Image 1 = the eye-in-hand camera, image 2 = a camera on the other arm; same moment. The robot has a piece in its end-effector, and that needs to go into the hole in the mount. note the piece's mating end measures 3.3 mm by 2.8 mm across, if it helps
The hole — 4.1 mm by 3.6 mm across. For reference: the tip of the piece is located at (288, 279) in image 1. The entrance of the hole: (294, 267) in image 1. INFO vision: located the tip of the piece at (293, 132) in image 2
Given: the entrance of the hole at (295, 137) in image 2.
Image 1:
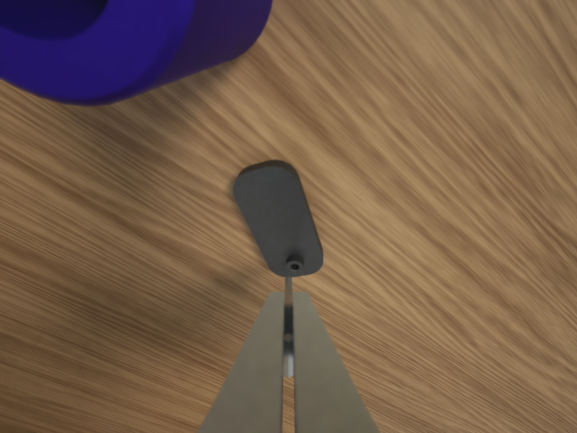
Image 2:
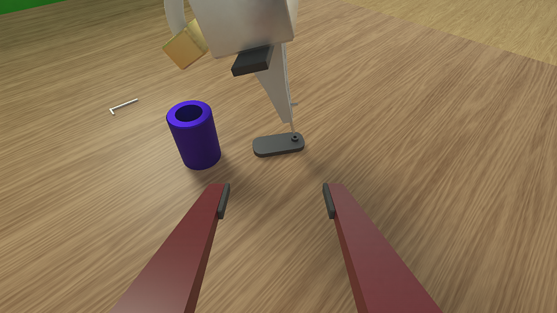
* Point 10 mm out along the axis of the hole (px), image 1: (292, 285)
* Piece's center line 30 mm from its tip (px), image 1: (288, 333)
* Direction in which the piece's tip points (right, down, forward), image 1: [0.00, -0.32, 0.95]
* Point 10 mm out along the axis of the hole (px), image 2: (295, 130)
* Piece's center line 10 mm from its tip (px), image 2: (291, 124)
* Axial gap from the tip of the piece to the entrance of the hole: 8.4 mm
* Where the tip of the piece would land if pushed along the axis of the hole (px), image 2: (293, 138)
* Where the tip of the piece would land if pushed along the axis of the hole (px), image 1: (290, 264)
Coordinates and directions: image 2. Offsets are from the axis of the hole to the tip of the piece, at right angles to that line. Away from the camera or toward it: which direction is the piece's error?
Toward the camera.
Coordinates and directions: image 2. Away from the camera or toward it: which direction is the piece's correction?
Away from the camera.
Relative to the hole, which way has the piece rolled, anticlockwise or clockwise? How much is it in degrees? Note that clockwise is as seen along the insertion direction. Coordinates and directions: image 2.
Unclear from this view: probably between 31.0 degrees clockwise and 13.0 degrees anticlockwise. A closer look or another angle would help.
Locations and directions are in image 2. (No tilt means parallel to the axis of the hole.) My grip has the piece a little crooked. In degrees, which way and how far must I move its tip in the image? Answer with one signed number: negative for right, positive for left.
16.2°
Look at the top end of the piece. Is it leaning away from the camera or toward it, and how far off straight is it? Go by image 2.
Away from the camera, 4.9 degrees
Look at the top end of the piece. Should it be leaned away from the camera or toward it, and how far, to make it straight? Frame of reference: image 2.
Toward the camera, 4.9 degrees
